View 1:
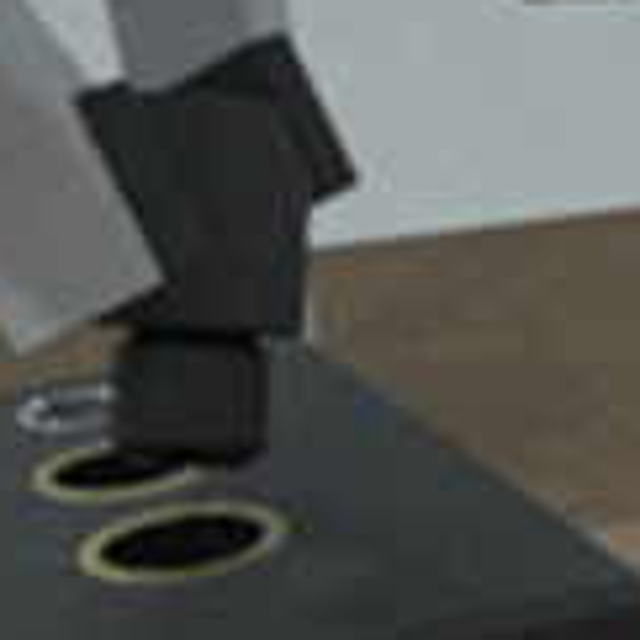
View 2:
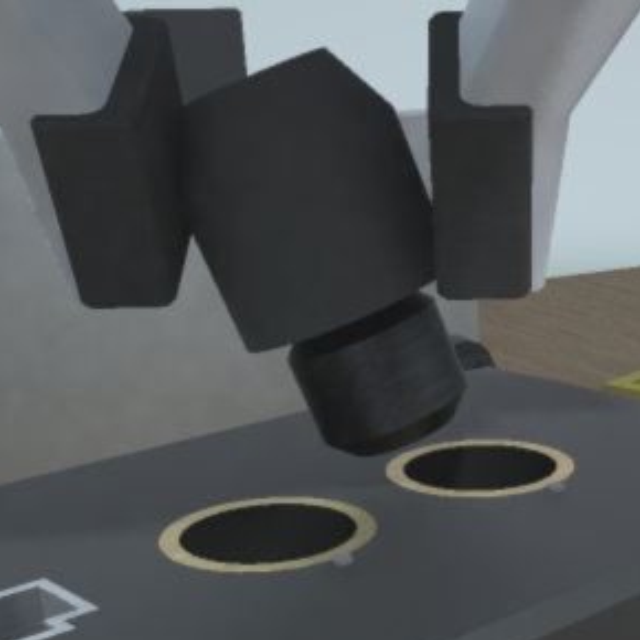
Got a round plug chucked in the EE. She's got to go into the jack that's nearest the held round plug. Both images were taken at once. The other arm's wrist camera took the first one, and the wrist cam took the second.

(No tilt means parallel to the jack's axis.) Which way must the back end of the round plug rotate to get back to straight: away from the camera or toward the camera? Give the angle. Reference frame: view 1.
Toward the camera, 17°
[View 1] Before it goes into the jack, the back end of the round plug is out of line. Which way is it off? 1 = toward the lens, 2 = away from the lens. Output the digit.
2
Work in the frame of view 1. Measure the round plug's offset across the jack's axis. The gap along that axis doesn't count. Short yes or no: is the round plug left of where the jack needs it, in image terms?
No
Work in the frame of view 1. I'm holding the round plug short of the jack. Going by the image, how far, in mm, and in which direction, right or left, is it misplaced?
1.6 mm, right
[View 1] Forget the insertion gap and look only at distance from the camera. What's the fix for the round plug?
Move it toward the camera.
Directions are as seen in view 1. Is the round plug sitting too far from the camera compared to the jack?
Yes
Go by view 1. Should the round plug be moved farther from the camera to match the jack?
No
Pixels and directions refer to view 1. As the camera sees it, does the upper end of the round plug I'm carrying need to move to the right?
No
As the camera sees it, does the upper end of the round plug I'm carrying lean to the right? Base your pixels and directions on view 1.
Yes
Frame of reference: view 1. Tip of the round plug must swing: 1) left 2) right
2
